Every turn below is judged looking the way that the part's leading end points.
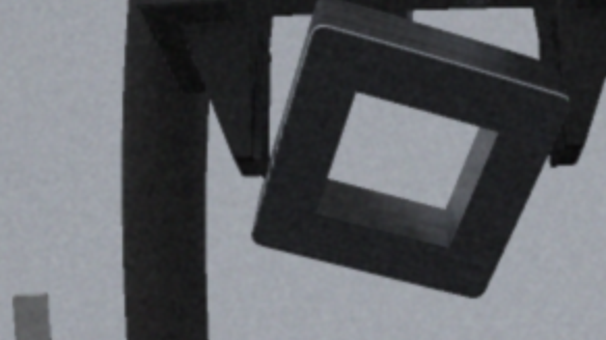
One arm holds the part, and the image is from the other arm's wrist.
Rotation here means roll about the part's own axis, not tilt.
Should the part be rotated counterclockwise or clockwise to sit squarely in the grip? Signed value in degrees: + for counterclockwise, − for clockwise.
-20

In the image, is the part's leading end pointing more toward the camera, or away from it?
toward
